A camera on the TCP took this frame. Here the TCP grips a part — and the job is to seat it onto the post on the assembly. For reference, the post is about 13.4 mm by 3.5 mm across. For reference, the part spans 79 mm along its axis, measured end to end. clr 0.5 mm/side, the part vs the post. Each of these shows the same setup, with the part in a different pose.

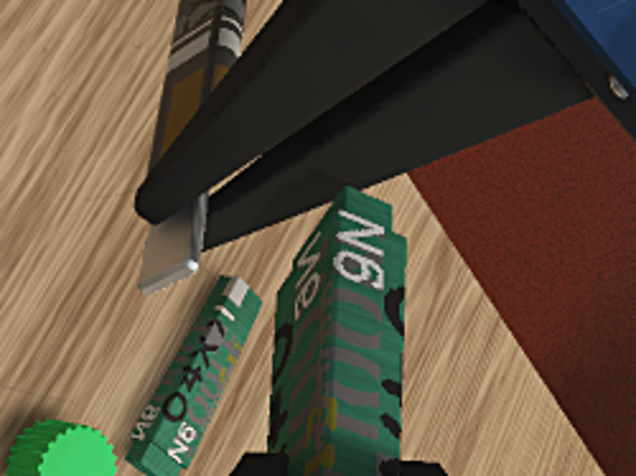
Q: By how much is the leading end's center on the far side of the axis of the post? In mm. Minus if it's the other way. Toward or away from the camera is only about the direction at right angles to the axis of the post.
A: -19.0
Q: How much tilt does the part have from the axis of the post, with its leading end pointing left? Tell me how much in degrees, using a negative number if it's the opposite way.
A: -1
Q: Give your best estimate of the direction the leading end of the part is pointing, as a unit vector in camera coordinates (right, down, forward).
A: [0.06, -0.77, 0.64]

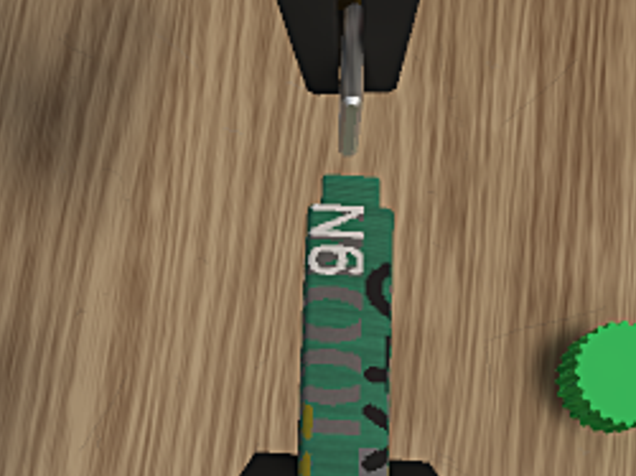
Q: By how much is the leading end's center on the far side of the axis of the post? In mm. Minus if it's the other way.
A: 0.0
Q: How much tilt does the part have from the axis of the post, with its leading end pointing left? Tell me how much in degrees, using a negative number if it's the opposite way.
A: 0
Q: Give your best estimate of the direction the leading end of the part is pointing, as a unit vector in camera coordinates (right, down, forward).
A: [0.05, -0.81, 0.58]

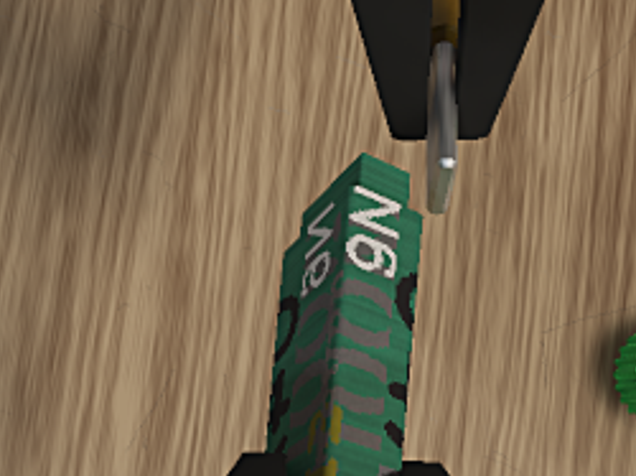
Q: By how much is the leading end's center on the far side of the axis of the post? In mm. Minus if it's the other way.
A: -3.0
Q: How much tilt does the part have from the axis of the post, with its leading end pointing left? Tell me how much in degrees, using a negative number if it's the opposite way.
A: -3
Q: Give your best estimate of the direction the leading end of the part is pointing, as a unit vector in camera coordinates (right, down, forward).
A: [0.10, -0.87, 0.48]

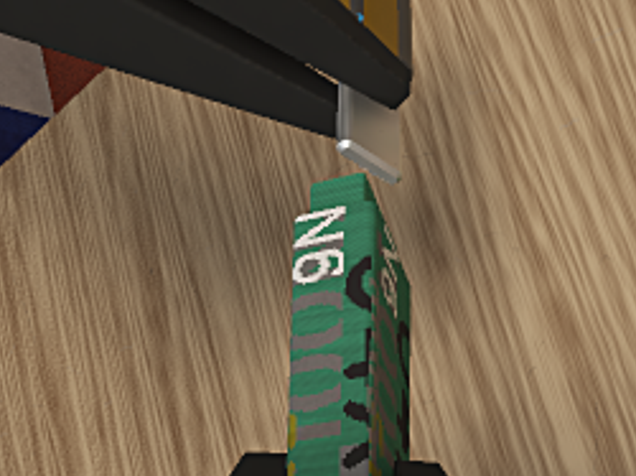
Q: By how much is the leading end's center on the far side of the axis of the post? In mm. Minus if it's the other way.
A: -1.8
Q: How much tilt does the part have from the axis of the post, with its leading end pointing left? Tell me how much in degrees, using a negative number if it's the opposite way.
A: 0
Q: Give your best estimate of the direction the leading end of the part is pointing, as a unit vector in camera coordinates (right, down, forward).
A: [0.05, -0.81, 0.58]

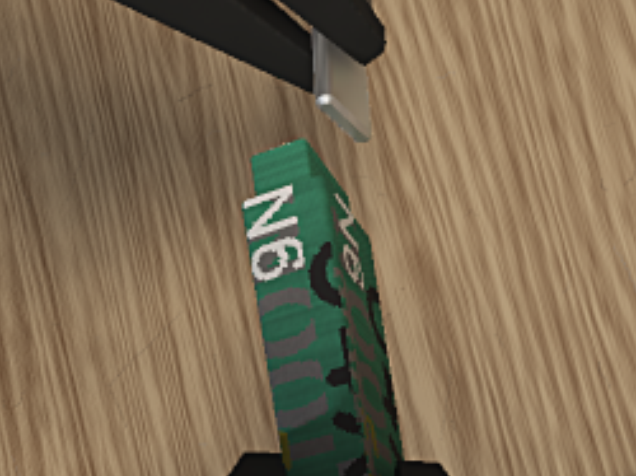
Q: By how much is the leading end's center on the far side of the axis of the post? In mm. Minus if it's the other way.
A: -7.5
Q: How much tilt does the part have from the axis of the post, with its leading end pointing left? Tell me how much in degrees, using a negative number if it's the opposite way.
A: 5
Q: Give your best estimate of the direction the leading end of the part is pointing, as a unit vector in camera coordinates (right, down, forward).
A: [-0.13, -0.91, 0.39]

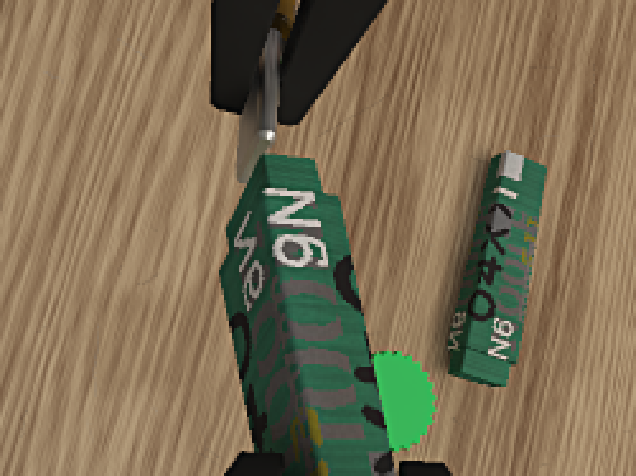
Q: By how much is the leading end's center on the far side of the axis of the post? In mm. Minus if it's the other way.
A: -7.3
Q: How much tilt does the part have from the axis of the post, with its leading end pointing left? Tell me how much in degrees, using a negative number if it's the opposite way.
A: 12
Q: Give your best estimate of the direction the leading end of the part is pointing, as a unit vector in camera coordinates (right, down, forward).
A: [-0.17, -0.87, 0.47]

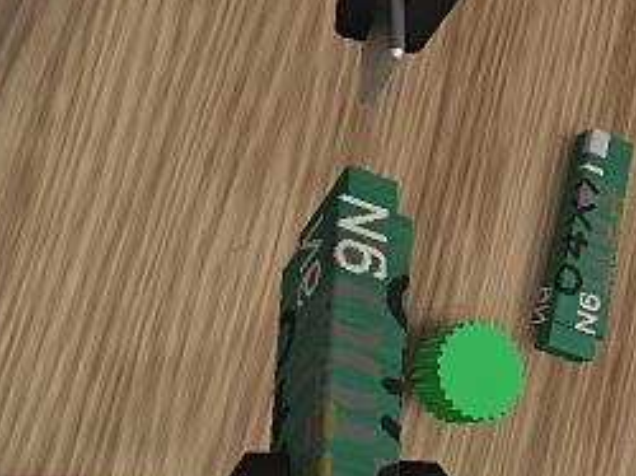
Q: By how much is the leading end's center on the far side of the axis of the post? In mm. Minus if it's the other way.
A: 2.0
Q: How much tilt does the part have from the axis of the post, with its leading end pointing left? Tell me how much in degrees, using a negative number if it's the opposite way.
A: -1
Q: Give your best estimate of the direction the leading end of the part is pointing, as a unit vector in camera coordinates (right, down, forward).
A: [0.07, -0.83, 0.55]

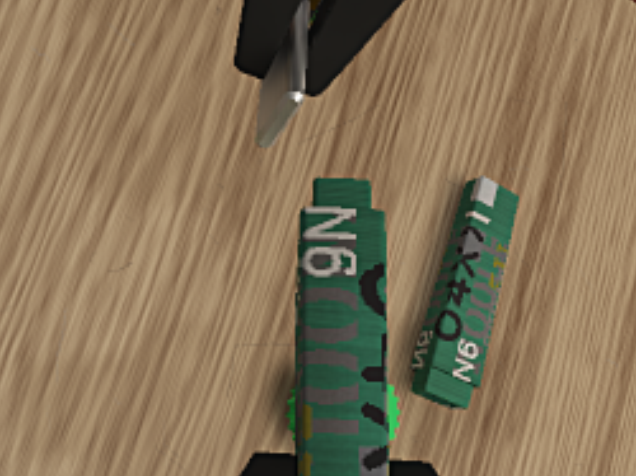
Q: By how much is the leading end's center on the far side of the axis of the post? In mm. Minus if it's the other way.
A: 5.8
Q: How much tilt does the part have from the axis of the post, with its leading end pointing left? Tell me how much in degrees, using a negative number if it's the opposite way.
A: 2
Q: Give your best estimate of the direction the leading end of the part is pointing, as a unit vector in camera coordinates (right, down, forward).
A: [0.02, -0.81, 0.59]
